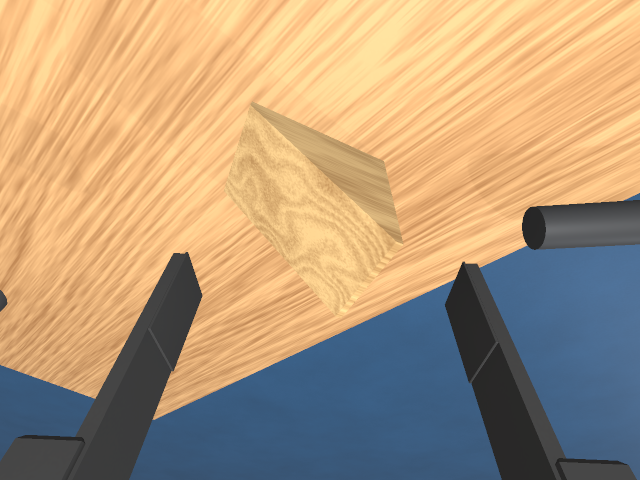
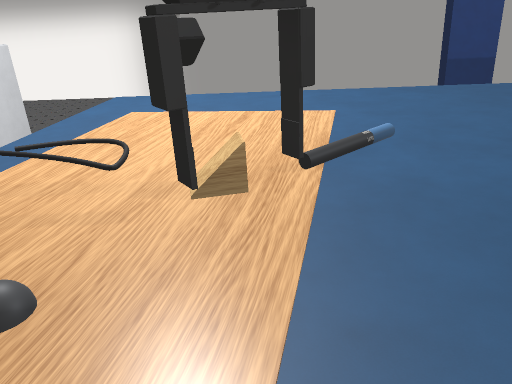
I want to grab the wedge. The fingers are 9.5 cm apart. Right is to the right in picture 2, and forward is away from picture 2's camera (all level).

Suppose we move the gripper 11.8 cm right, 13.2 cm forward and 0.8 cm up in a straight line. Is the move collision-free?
No
